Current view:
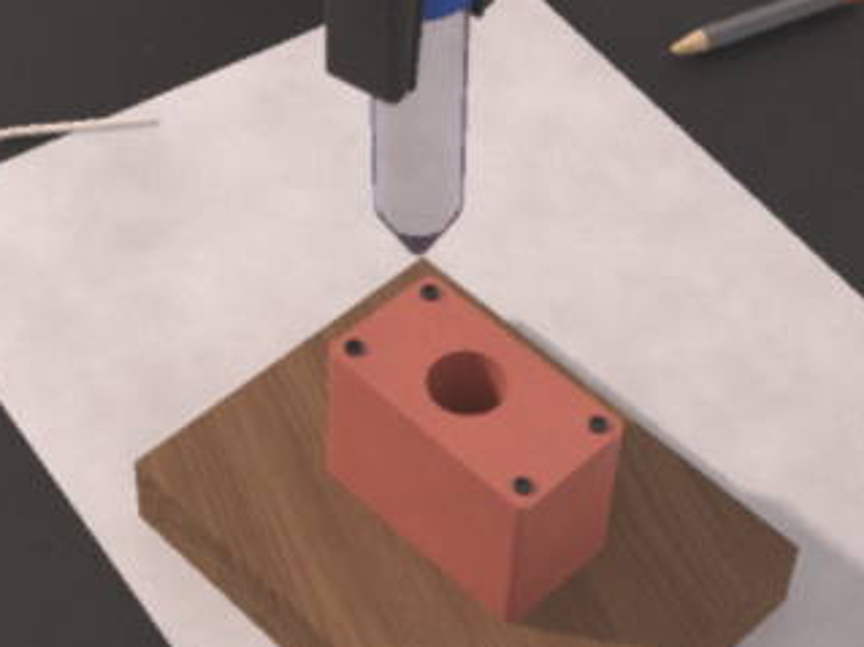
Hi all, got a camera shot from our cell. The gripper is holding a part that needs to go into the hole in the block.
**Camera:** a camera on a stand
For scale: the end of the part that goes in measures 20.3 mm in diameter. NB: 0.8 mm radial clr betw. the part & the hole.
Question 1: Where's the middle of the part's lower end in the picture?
(418, 246)
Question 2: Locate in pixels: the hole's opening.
(467, 383)
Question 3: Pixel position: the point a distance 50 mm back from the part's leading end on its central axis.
(418, 107)
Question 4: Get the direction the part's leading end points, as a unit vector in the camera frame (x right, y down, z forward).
[-0.01, 0.63, 0.78]
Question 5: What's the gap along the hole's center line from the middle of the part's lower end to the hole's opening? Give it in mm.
85 mm
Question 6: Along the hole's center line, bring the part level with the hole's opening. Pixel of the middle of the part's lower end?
(405, 472)
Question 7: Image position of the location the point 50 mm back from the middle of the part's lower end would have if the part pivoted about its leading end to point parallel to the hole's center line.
(426, 86)
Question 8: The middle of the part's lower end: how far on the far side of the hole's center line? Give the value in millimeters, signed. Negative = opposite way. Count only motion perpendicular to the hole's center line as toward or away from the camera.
-30
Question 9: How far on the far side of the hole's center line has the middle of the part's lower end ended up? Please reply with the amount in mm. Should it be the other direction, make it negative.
-30
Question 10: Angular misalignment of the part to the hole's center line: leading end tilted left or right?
Right
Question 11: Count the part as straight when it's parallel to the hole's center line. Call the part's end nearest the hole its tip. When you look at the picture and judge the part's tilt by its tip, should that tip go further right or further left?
The tip should go further left.
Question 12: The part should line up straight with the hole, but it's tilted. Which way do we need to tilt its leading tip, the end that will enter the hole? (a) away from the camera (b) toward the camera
b
